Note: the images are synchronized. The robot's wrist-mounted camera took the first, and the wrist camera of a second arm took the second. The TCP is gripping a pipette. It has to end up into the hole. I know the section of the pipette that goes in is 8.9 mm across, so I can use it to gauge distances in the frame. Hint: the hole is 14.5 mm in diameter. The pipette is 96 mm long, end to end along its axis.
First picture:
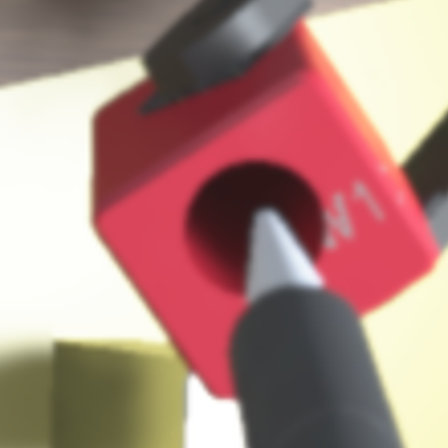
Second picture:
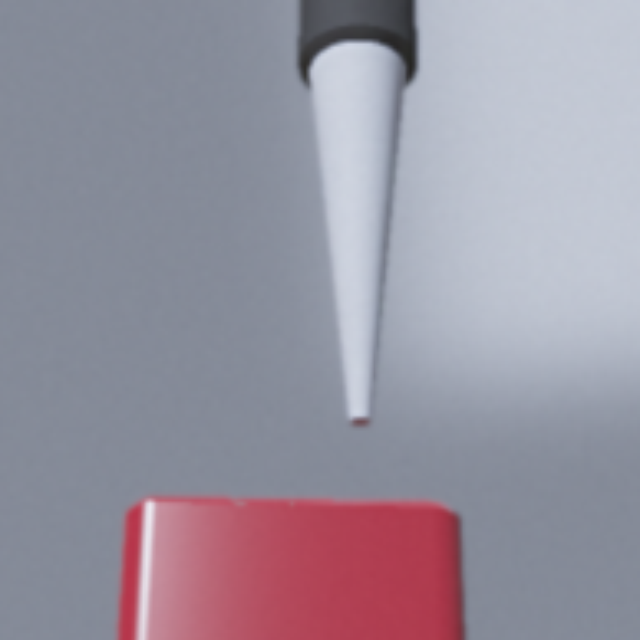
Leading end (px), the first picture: (265, 220)
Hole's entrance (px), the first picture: (255, 228)
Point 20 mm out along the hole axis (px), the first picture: (268, 287)
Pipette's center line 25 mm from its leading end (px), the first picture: (285, 298)
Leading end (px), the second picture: (360, 421)
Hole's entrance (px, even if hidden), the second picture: (314, 577)
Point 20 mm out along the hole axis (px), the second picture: (315, 369)
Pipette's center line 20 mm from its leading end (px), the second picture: (359, 228)
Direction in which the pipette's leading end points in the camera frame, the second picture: [-0.02, 0.84, -0.54]
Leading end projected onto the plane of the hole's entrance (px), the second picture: (361, 563)
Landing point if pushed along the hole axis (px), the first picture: (257, 185)
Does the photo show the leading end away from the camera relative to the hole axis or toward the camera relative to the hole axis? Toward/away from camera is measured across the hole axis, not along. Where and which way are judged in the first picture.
Toward
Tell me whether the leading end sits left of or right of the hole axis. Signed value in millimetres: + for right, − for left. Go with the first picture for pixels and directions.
1.2
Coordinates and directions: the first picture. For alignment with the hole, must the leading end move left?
Yes
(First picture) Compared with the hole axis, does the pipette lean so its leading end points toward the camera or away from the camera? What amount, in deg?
0 deg
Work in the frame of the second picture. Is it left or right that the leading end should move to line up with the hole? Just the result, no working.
Left
